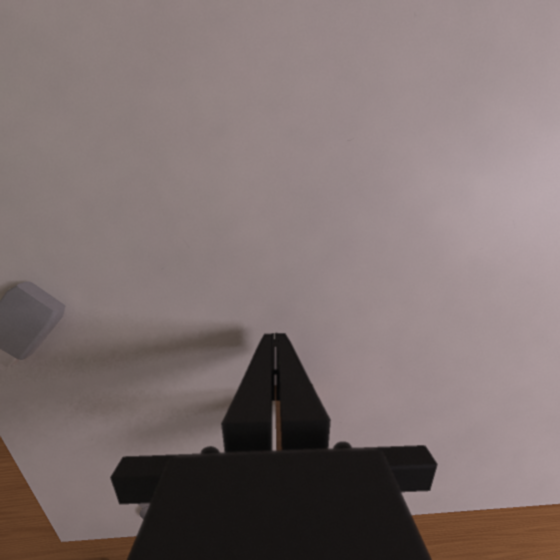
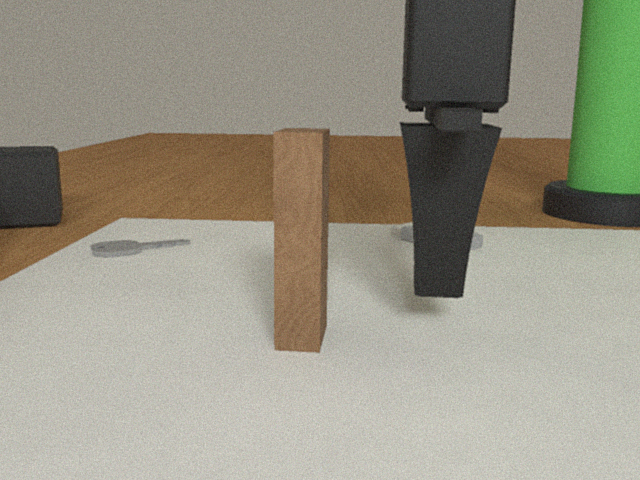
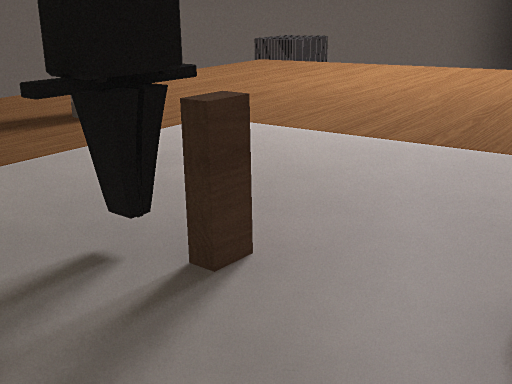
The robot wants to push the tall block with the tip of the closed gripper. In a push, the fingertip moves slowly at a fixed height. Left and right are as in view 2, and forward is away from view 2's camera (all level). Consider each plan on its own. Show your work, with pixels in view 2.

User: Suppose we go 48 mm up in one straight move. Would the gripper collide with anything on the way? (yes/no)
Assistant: Path of the gripper's tip: (437, 293) to (445, 158)
Height above the table: 14 mm to 62 mm
Nothing is in the way.
Answer: no

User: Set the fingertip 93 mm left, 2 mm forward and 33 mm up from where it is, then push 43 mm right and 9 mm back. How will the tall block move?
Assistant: Center of mass: (302, 237)
Path: (173, 198) to (297, 204)
The push is 47 mm up, and the edge of the base is 8 mm past the center of mass.
Tipping takes table friction over about 0.2, and most tables have more.
Answer: It starts to tip over.
